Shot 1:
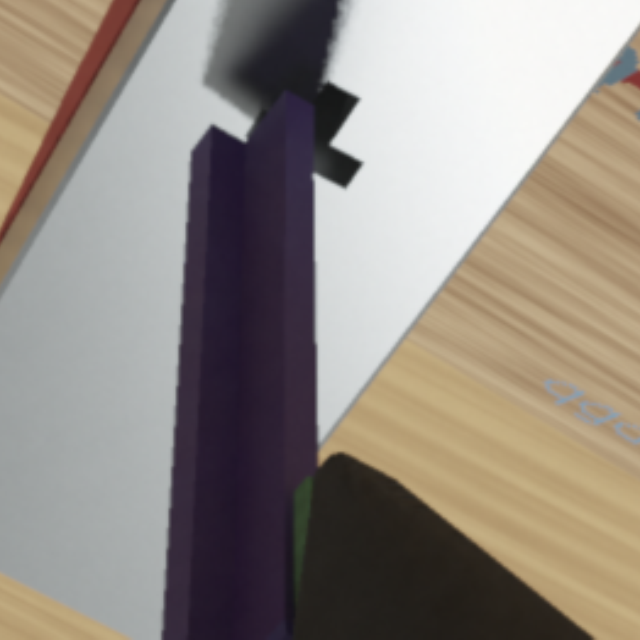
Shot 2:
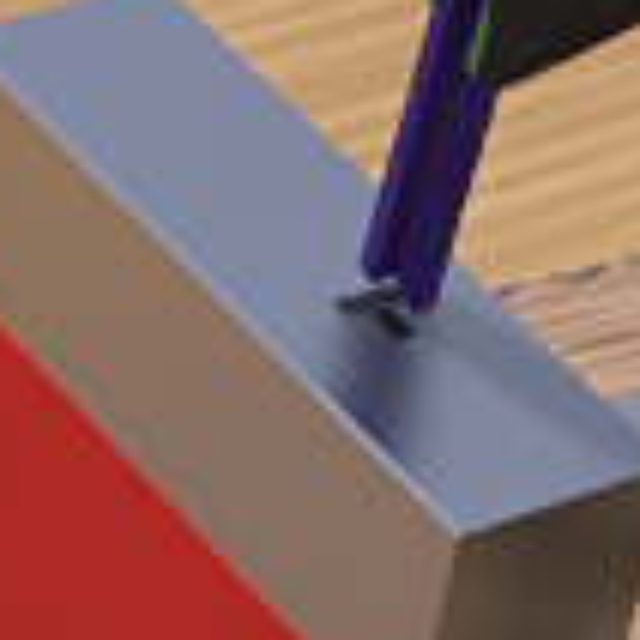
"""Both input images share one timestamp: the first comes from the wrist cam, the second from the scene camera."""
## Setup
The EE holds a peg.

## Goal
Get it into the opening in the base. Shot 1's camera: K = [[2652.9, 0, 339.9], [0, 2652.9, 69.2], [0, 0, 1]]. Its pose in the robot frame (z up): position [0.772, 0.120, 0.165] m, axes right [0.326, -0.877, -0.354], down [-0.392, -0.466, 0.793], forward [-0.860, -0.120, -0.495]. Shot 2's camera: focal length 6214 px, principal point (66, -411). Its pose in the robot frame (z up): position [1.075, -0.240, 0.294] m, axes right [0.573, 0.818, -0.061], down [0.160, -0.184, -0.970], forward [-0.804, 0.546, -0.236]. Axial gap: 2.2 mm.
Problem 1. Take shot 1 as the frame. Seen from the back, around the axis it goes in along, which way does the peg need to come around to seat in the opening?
Counterclockwise
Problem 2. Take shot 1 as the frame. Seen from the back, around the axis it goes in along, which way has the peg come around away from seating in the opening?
Clockwise
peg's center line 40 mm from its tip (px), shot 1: (263, 550)
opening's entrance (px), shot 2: (383, 314)
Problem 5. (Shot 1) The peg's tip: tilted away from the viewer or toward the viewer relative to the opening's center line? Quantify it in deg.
away, 11°
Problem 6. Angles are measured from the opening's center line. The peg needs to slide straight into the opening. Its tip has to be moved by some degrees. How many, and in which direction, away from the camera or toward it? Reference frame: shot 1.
11 degrees, toward the camera.
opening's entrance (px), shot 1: (319, 127)
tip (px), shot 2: (406, 285)
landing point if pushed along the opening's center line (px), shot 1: (276, 113)
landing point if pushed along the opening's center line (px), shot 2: (402, 303)
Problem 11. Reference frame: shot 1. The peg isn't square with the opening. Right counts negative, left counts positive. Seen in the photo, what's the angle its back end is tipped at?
-11°
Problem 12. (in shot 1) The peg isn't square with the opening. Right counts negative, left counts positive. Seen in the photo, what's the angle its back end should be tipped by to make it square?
11°
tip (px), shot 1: (268, 134)
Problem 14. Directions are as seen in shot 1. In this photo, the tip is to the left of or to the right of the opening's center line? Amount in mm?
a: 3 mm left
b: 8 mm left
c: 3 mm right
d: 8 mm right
a
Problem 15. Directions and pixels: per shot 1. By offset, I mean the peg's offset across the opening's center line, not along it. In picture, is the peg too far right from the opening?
No
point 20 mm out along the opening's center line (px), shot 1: (244, 338)
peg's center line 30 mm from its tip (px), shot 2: (465, 90)
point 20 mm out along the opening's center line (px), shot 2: (419, 147)
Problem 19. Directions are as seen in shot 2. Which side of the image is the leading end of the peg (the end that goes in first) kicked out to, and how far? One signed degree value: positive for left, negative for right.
3°
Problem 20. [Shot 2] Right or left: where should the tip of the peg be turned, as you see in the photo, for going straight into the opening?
right
